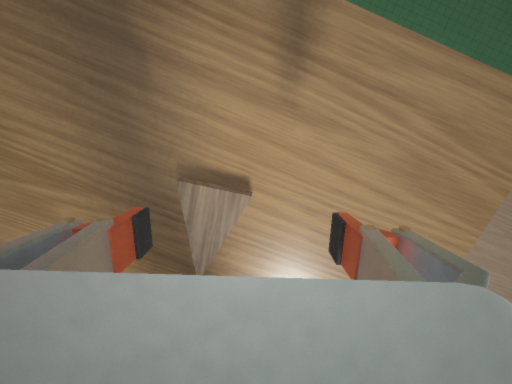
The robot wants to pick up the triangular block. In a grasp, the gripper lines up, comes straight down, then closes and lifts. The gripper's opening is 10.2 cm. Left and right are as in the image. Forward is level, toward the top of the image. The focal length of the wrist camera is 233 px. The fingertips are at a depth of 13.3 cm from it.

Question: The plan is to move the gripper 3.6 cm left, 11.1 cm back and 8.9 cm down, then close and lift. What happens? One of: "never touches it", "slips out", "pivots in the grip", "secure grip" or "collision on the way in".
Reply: never touches it

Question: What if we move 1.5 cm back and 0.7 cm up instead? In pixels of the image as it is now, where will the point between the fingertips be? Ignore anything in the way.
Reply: (239, 259)

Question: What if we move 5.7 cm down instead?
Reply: (246, 201)
